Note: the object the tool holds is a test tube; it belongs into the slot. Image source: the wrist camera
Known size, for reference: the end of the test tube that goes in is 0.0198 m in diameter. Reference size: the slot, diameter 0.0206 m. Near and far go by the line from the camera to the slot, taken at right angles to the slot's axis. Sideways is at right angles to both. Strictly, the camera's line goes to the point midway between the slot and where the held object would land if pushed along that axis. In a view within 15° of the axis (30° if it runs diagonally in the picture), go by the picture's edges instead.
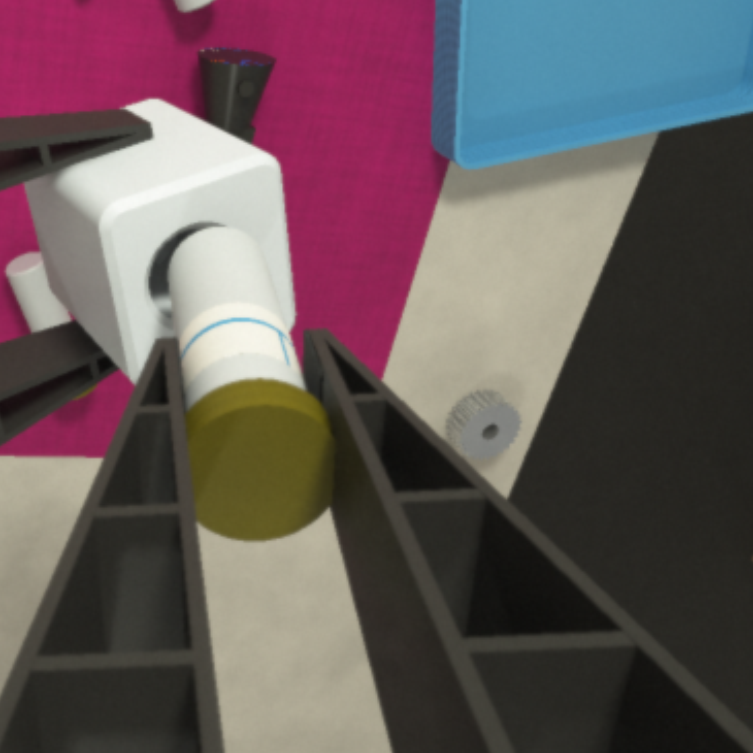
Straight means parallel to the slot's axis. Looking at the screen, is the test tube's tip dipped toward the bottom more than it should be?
No

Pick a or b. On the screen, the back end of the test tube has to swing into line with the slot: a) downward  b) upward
b

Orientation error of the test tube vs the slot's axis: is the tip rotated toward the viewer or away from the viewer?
away

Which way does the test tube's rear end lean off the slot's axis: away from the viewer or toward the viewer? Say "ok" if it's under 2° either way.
toward
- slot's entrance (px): (197, 278)
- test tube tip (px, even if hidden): (217, 271)
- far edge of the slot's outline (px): (230, 303)
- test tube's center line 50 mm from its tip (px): (243, 398)
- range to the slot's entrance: 21.9 cm
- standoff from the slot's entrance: 5 mm
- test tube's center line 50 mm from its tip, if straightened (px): (355, 375)
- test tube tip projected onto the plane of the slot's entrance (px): (205, 262)
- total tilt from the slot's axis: 22°
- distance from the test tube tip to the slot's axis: 4 mm
